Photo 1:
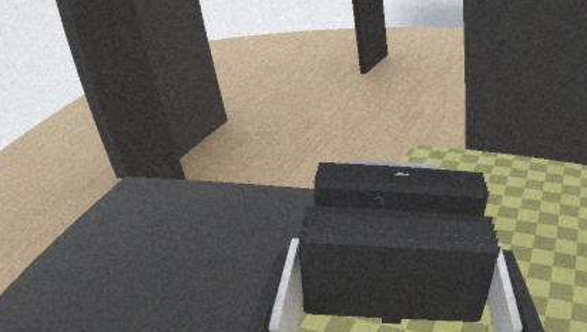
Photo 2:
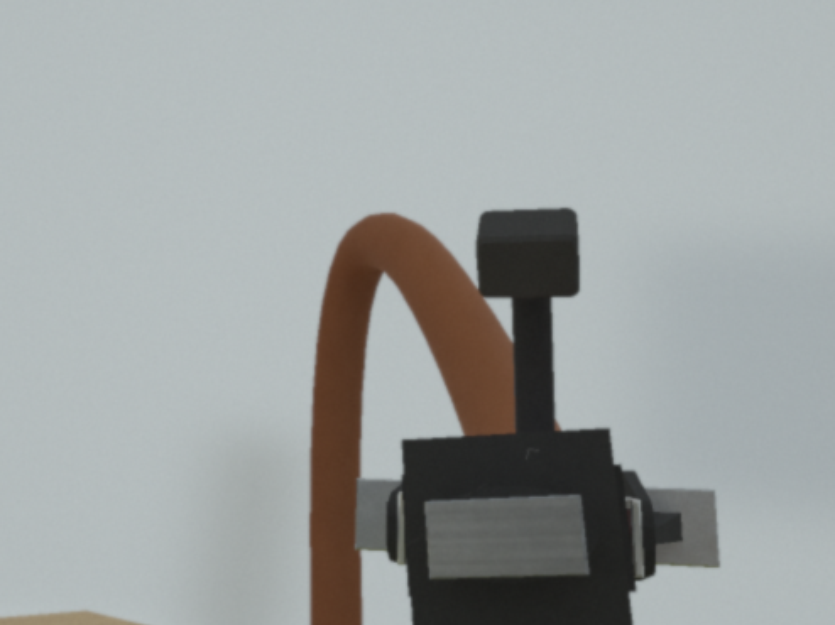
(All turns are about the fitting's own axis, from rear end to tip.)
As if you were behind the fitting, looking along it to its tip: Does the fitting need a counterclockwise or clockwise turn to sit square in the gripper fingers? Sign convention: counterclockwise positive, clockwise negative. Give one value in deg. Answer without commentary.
+4
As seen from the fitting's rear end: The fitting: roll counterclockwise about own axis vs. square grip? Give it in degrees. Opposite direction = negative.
-4
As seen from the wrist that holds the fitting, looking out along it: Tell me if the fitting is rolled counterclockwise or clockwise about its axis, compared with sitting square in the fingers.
Clockwise
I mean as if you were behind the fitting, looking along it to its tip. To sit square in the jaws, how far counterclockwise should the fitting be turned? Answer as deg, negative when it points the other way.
+4
